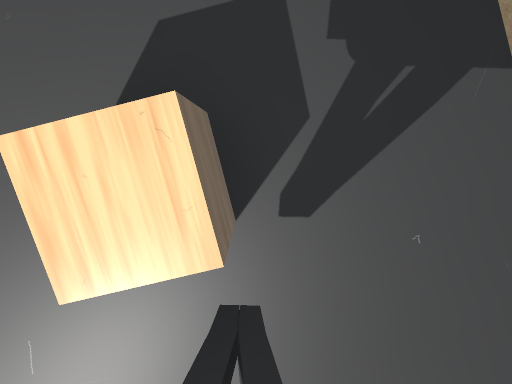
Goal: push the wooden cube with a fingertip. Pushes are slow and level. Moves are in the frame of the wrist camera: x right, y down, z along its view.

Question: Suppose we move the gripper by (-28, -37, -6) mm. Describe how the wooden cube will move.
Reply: It slides along with almost no turn.
